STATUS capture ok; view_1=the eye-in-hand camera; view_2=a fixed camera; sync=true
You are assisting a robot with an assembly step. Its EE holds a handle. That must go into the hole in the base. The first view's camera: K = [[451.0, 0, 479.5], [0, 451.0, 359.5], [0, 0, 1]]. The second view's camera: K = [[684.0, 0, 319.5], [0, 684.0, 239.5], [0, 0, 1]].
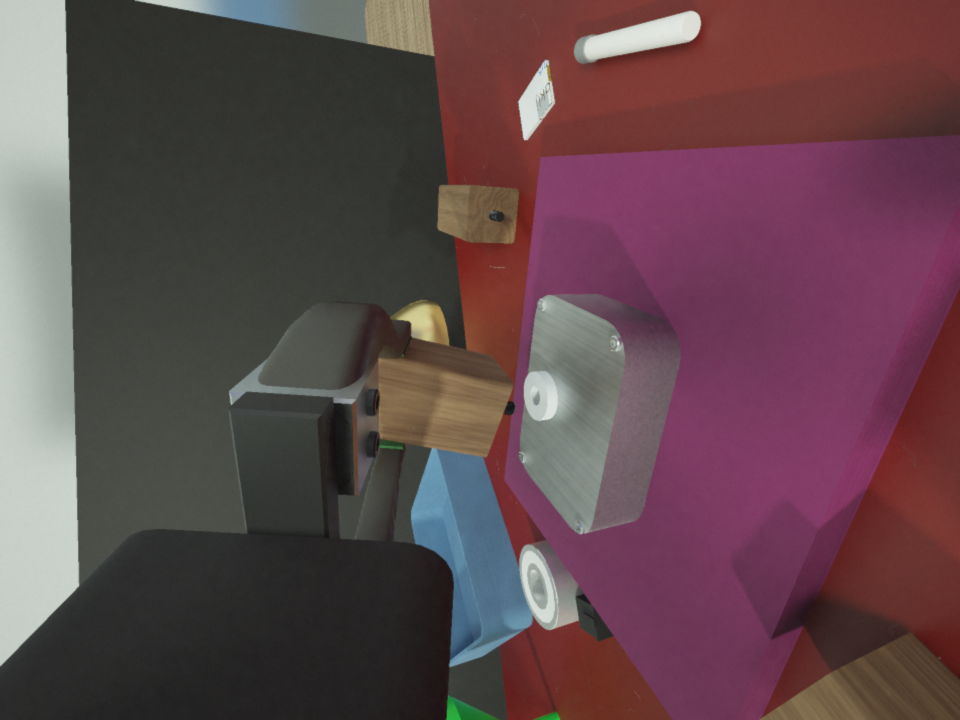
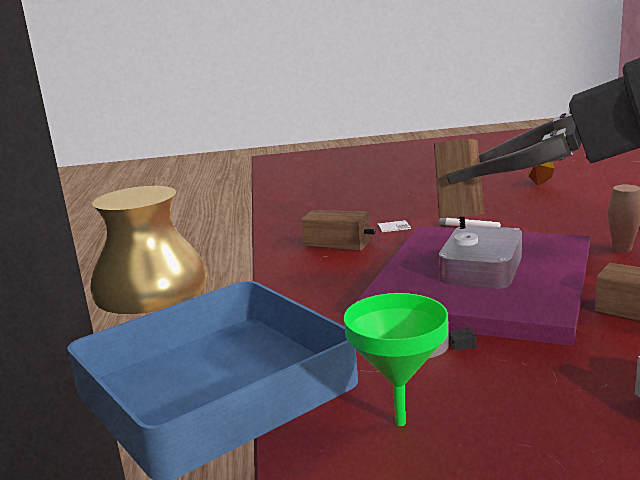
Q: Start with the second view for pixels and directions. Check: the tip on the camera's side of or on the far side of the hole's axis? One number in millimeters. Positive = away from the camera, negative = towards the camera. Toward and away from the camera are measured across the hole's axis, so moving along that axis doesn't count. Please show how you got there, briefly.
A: The second view: tip at (462, 228), hole at (465, 236)
The first view: tip at (512, 408), hole at (535, 396)
Let g be the gap along the axis, d the offset away from the second view's camera, and s the offset to the right in the second view
s ≈ -2.5 mm
In the second view it looks 6.8 mm out along the axis: 0.94 g + 0.35 d = 6.8
In the first view it looks 4.2 mm across the axis (down is positive): -0.96 d + 0.28 s = 4.2
Solving: g = 9.1 mm, d = -5.1 mm
So: -5.1
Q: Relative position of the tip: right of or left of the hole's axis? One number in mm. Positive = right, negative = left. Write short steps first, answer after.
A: Tip at (462, 228), hole at (465, 236)
Gap along the axis ≈ 9.2 mm
Pushed straight in, it lands at (462, 238)
Its miss has a component of 3.0 px left
Scale that way ≈ 1.18 px/mm
Offset = 3.0 / 1.18 = 2.5 mm
So: -2.5
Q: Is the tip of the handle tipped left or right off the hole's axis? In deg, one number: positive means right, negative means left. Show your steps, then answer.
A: Tip at (462, 228)
50 mm back along its center line: (458, 170)
If it were straight, that would be at (462, 171)
The difference has a component of 4.2 px left
At about 1.22 px/mm, that's 4.2 / 1.22 = 3.4 mm
Its tail end leans asin(3.4 / 50) = 4° that way, so its tip points right
So: 4
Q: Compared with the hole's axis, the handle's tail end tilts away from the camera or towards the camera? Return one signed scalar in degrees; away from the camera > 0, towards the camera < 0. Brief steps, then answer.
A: If it were straight, the handle would be seen about 70° from end-on
It's seen about 87° from end-on
Its tail end leans 87 - 70 = 17° away from the camera, so its tip points towards the camera
So: 17
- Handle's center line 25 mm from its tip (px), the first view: (456, 397)
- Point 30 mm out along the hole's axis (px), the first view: (467, 403)
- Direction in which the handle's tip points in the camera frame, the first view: [0.92, 0.22, 0.34]
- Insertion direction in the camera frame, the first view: [0.93, -0.07, 0.37]
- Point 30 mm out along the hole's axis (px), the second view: (465, 203)
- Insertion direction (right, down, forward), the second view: [0.08, 0.94, 0.34]
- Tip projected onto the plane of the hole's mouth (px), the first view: (532, 406)
